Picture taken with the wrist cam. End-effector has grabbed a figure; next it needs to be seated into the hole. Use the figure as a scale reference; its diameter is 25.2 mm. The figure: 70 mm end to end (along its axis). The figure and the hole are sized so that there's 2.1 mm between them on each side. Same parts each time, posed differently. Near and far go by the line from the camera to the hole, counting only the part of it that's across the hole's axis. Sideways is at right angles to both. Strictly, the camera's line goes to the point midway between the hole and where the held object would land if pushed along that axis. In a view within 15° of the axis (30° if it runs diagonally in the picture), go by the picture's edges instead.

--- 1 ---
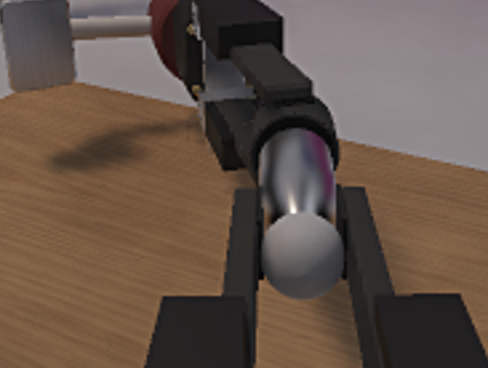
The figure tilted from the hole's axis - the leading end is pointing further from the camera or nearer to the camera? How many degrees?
0°
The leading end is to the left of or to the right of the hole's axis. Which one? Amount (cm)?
0.00 cm
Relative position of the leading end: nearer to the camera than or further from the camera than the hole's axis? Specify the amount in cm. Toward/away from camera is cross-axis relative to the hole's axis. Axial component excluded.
0.00 cm
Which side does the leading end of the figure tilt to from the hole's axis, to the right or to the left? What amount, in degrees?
0°

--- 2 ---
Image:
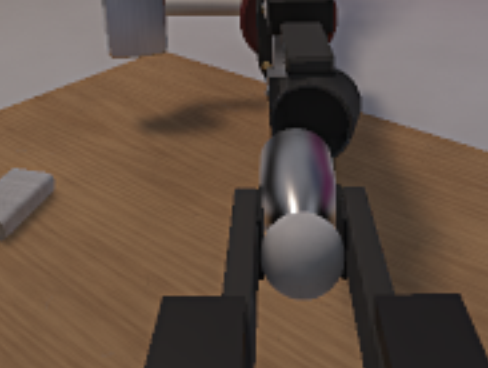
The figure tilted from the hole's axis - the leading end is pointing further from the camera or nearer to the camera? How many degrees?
6° further
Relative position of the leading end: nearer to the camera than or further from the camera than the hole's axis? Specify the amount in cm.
0.55 cm further
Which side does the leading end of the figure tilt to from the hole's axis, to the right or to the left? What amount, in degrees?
13° left

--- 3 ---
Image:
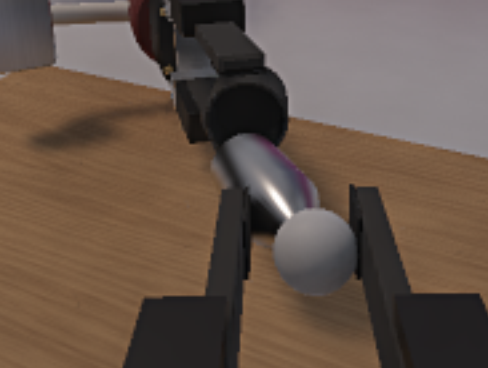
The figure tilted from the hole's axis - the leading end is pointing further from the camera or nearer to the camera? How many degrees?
4° further
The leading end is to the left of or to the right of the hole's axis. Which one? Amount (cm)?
0.10 cm right
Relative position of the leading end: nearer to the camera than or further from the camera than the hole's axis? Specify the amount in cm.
0.63 cm further
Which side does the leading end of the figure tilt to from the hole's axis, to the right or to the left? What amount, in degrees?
21° left

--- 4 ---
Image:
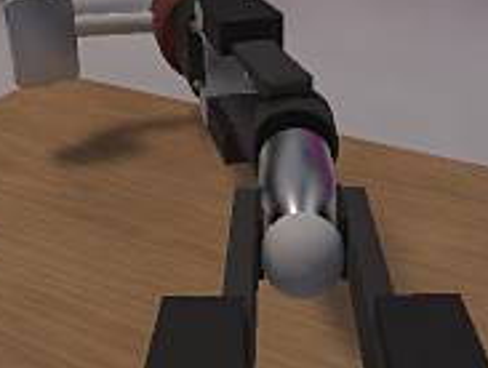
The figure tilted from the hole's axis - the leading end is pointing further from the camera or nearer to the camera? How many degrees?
0°
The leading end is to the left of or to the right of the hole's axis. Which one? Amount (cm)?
0.03 cm left
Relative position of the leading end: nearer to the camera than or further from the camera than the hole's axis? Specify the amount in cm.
0.01 cm nearer
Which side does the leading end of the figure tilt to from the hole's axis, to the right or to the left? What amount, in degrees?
0°

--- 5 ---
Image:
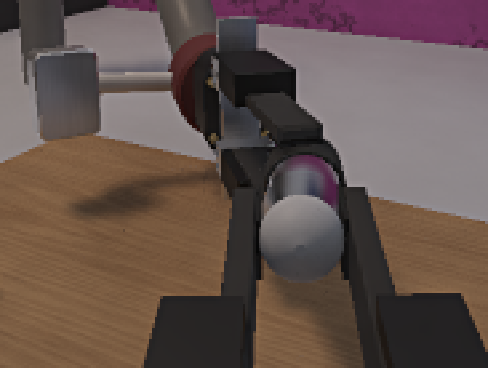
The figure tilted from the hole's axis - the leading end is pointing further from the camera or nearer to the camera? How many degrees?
9° further
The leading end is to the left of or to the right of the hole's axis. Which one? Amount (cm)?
0.02 cm left
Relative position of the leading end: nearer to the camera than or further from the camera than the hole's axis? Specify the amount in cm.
0.91 cm nearer
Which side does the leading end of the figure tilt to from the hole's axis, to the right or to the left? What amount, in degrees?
1° right

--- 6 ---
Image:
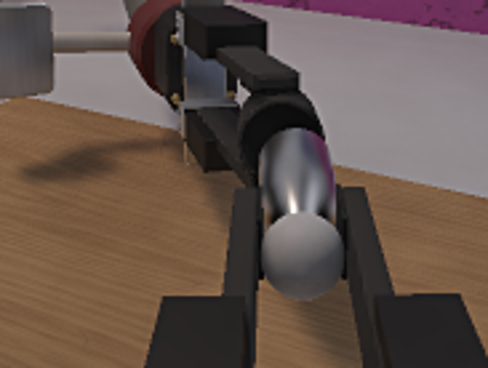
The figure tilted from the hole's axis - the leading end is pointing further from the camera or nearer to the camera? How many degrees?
4° nearer
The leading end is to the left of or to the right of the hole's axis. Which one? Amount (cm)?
0.35 cm right
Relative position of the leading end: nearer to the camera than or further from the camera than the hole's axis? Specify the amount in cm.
0.35 cm further
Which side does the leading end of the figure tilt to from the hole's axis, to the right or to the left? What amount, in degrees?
4° right
